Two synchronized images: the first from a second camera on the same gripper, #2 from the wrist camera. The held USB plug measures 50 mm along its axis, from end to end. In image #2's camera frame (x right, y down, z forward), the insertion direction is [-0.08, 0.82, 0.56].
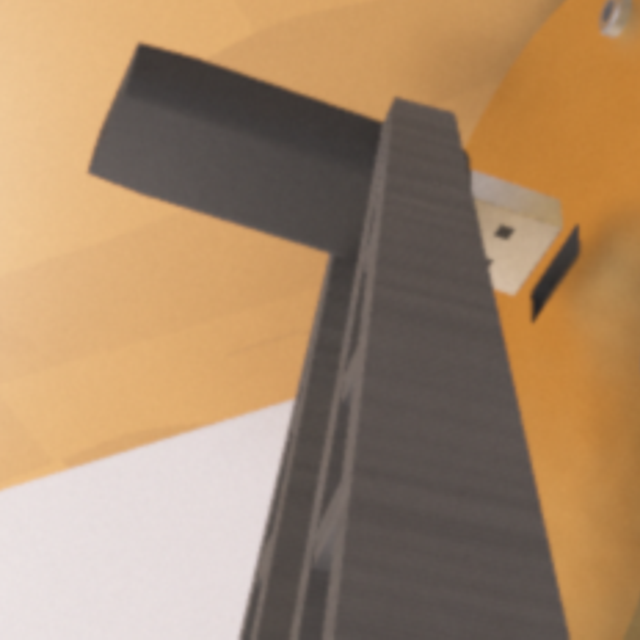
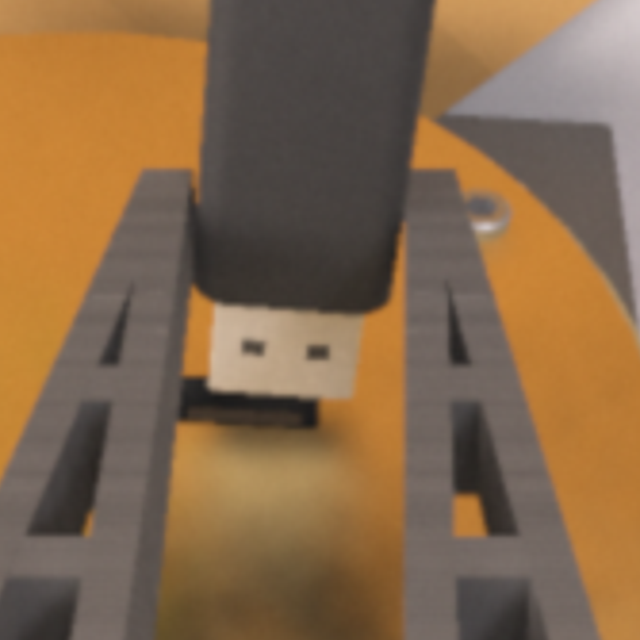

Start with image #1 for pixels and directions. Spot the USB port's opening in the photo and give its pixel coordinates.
(554, 273)

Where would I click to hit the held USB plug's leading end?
(538, 248)

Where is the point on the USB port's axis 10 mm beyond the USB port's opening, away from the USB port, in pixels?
(475, 248)

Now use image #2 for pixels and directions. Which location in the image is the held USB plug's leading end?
(282, 375)

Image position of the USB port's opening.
(245, 402)

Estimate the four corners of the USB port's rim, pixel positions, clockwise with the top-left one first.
(173, 374), (321, 382), (319, 430), (167, 421)

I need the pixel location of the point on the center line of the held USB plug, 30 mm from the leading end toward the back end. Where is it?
(310, 108)

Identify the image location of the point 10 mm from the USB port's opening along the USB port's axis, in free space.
(250, 318)

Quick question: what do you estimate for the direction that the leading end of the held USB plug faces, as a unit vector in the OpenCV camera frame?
[-0.11, 0.81, 0.58]

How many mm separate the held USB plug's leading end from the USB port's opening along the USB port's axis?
4 mm

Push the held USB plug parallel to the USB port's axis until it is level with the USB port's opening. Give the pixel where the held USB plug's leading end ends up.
(280, 404)

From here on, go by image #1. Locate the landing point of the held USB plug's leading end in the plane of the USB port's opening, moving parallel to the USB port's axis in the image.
(566, 257)

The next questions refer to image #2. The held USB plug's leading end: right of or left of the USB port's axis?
Right

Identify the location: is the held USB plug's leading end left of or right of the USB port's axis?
Right

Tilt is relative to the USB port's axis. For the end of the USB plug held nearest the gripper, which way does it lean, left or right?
right

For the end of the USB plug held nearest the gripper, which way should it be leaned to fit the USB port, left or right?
left

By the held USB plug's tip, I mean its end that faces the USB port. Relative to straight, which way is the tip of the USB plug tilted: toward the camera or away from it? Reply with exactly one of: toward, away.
away

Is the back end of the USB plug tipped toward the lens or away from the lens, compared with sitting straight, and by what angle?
Toward the lens, 2°
